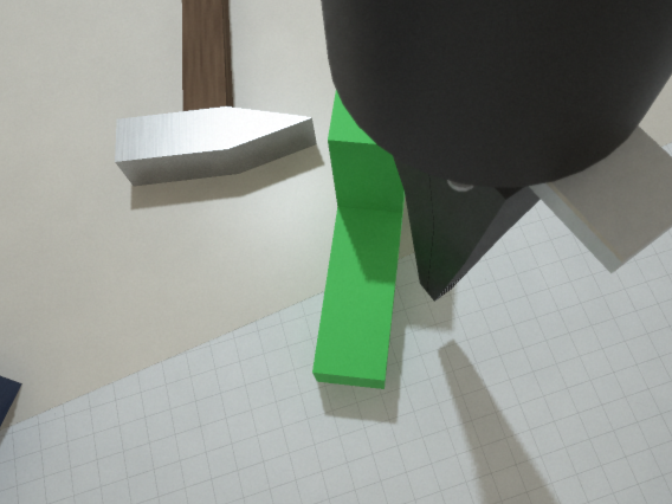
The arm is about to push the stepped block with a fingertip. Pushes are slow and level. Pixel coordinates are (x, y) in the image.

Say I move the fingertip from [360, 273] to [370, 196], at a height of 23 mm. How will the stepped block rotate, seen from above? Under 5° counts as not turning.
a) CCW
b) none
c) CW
b
